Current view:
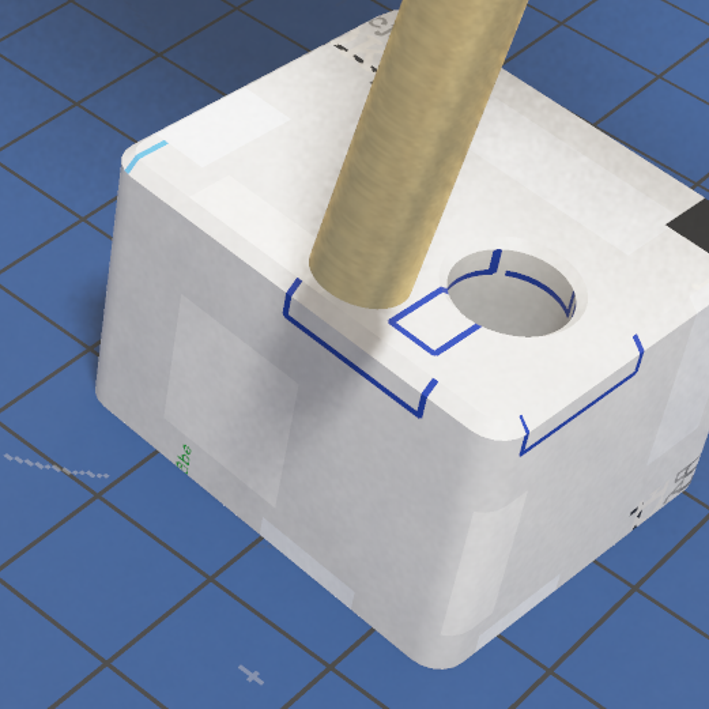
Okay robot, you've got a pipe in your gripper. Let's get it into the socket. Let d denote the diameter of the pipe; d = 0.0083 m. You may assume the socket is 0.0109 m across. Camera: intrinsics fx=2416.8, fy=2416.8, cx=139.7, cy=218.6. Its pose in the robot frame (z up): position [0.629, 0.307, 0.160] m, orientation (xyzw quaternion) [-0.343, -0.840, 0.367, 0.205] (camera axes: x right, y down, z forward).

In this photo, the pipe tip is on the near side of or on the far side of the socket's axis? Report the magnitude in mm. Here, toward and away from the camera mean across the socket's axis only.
Near side, 13.5 mm
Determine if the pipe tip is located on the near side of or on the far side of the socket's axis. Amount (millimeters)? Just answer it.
Near side, 13.5 mm
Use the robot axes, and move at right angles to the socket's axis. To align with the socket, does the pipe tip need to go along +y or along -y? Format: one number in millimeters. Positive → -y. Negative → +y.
-3.9
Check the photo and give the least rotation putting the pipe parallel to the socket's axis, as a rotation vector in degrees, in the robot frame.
[4, 8, 0]
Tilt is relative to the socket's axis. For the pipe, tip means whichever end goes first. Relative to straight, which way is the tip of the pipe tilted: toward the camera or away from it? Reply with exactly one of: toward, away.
toward
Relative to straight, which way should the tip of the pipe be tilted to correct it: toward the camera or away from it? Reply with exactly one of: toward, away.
away
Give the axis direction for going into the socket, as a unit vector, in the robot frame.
[0.00, 0.00, -1.00]
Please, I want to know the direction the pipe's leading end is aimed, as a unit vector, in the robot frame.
[0.13, -0.07, -0.99]
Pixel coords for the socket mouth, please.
(513, 285)
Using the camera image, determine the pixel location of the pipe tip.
(360, 273)
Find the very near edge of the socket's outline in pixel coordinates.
(505, 327)
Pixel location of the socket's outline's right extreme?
(578, 300)
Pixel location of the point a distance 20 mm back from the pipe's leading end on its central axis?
(440, 63)
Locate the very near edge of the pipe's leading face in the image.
(352, 304)
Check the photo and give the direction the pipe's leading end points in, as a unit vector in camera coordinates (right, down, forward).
[-0.23, 0.77, 0.59]
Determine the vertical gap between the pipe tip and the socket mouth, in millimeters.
9.1 mm
